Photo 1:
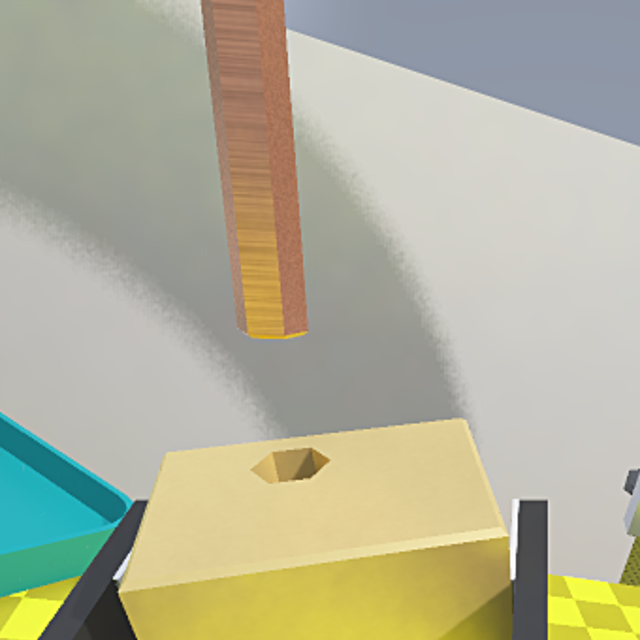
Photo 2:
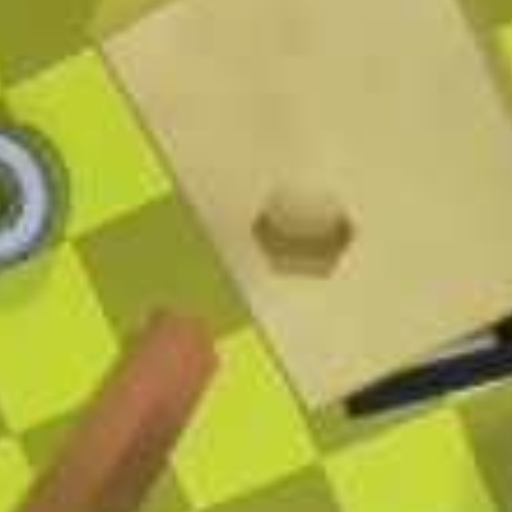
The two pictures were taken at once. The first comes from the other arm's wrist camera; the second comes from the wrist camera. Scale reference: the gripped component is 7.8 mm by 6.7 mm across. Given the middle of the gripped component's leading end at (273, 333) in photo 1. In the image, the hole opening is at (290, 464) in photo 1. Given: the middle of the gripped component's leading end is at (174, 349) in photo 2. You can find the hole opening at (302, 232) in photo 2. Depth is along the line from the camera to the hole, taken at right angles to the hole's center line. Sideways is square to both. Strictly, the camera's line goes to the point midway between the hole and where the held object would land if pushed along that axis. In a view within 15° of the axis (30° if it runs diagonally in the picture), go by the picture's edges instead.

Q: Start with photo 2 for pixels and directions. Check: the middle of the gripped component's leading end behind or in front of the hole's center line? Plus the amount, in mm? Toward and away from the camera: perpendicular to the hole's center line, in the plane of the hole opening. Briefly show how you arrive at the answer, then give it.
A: Photo 2: tip at (174, 349), hole at (302, 232)
Photo 1: tip at (273, 333), hole at (290, 464)
Let g be the gap along the axis, d the offset away from photo 2's camera, and s the offset to the right in photo 2
s ≈ -9.4 mm
In photo 2 it looks 8.9 mm out along the axis: 0.34 g + 0.94 d + 0.08 s = 8.9
In photo 1 it looks 14.7 mm out along the axis: 0.9 g + 0.29 d - 0.34 s = 14.7
Solving: g = 10.7 mm, d = 6.4 mm
=> behind, 6.4 mm

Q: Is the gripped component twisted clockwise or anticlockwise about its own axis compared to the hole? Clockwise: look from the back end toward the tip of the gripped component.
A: clockwise

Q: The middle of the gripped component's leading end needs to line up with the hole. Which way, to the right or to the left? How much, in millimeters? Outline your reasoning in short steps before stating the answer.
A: Tip at (174, 349), hole at (302, 232)
Gap along the axis ≈ 10.9 mm
Pushed straight in, it lands at (182, 296)
Its miss has a component of 114.7 px to the left
Scale that way ≈ 12.24 px/mm
Offset = 114.7 / 12.24 = 9.4 mm
=> right, 9.4 mm
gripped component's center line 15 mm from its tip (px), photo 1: (259, 187)
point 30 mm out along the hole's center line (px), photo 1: (221, 161)
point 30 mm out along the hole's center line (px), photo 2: (300, 388)
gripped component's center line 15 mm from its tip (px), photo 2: (127, 425)
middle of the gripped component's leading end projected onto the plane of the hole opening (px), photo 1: (292, 421)

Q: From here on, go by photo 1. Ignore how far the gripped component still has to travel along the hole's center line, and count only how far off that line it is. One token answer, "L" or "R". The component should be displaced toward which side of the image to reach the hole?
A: L

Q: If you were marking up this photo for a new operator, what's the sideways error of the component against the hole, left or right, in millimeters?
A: Right, 1.3 mm
